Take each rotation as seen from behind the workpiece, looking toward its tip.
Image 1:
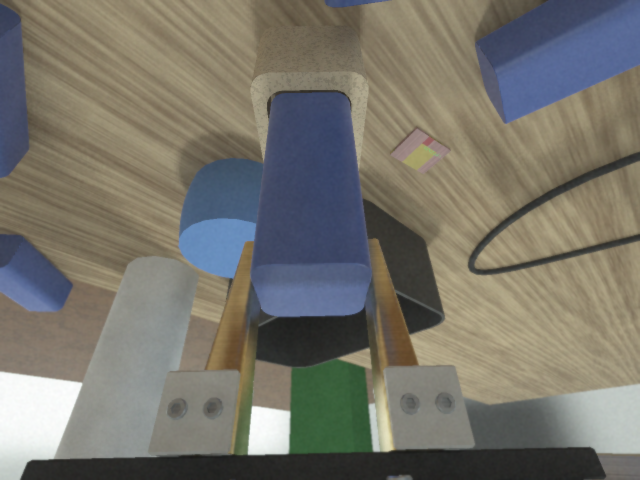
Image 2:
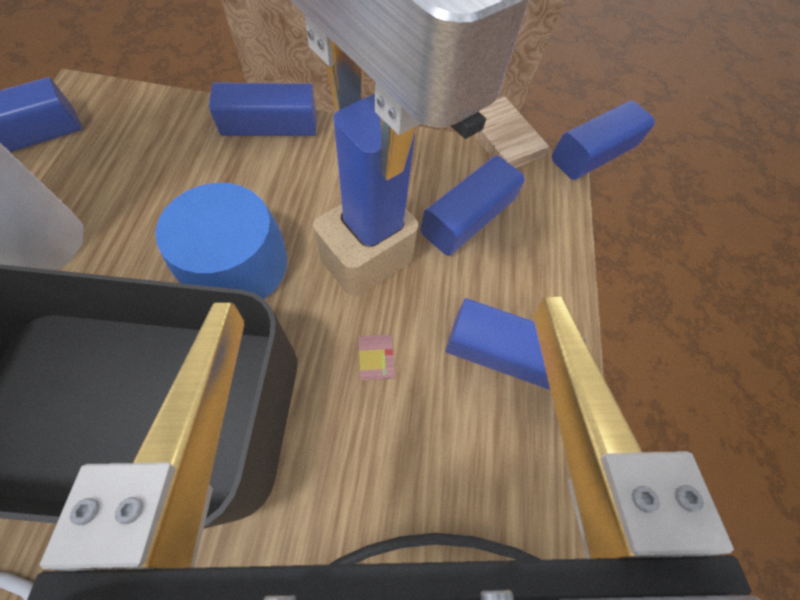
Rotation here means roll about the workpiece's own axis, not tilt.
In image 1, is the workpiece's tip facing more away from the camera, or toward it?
away
